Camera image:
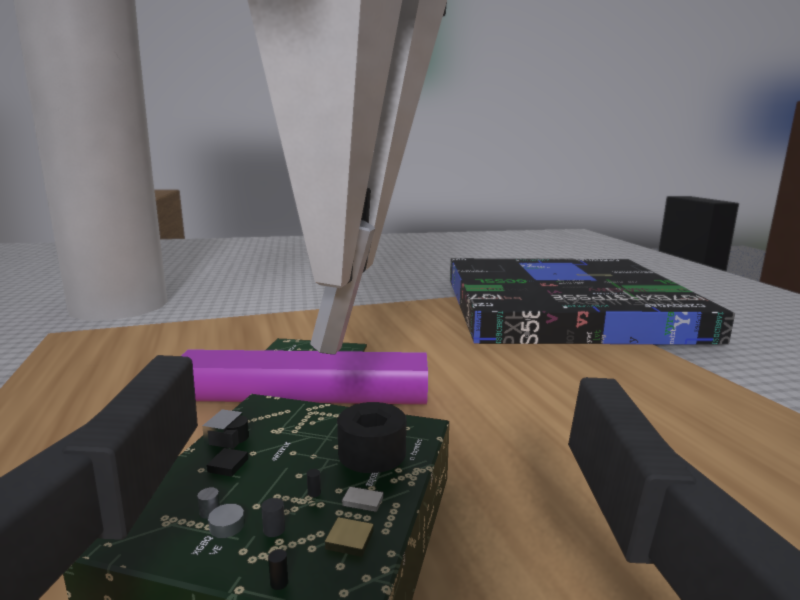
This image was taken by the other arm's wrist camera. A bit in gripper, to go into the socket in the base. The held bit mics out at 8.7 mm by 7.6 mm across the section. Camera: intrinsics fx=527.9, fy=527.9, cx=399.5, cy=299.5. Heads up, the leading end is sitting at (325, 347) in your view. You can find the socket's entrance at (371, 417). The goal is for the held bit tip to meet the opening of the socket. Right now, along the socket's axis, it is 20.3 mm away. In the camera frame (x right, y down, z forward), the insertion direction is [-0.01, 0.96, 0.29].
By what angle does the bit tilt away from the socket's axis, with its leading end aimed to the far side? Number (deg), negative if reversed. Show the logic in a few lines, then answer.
If it were straight, the bit would be seen about 68° from end-on
It's seen about 62° from end-on
Its upper end leans 68 - 62 = 6° to the near side, so its leading end points to the far side
=> 6
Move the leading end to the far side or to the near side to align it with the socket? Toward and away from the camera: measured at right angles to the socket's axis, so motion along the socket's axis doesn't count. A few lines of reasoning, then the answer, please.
Leading end at (325, 347), socket at (371, 417)
Gap along the axis ≈ 20.3 mm
Pushed straight in, it lands at (327, 413)
Its miss has a component of 6.2 px to the far side
Scale that way ≈ 1.73 px/mm
Offset = 6.2 / 1.73 = 3.6 mm
=> Near side
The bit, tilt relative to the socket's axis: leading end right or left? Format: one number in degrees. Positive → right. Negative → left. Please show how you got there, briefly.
Leading end at (325, 347)
10 mm back along its center line: (334, 316)
If it were straight, that would be at (324, 313)
The difference has a component of 10.0 px right
At about 3.72 px/mm, that's 10.0 / 3.72 = 2.7 mm
Its upper end leans asin(2.7 / 10) = 16° that way, so its leading end points left
=> -16
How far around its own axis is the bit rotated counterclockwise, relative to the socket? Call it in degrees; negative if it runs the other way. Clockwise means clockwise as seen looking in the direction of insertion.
0
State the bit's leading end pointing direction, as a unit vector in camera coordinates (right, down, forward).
[-0.28, 0.89, 0.36]
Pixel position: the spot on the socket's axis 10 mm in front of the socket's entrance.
(371, 385)
